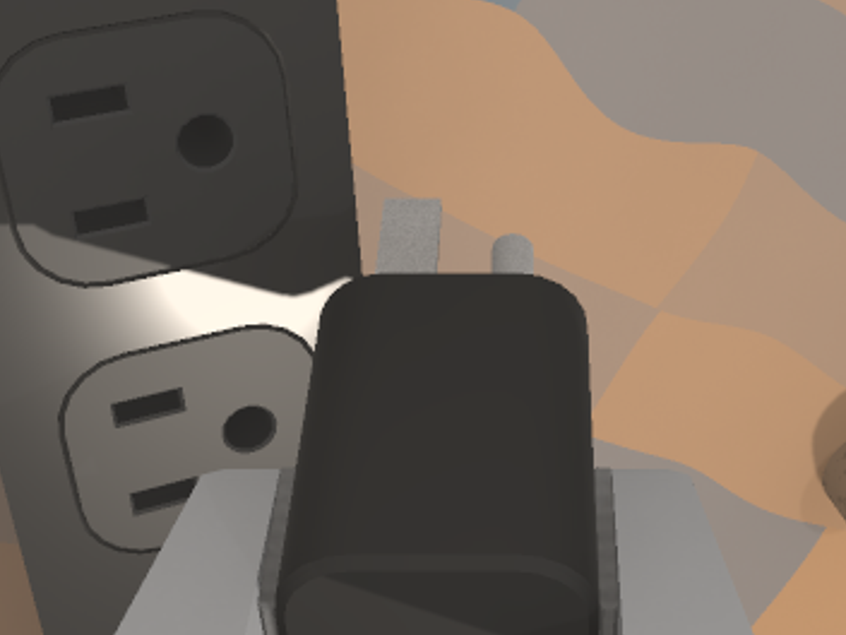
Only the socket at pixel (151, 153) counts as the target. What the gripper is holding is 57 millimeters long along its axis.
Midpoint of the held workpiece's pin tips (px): (461, 247)
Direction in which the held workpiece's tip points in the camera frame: [0.00, -0.68, 0.73]
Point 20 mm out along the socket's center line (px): (196, 235)
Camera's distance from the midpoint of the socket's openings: 16.5 cm

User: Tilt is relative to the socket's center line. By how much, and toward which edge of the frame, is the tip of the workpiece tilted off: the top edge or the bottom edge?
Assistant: 9° toward the top edge

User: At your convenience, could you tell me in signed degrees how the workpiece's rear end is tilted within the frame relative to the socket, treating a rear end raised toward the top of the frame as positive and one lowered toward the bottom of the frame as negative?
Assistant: -9°
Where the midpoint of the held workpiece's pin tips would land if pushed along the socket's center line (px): (444, 228)

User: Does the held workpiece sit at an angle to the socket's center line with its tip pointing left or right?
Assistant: Right

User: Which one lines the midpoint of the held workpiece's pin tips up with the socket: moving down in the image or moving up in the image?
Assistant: Up

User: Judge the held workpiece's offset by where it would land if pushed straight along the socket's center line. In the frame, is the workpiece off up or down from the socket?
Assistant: down
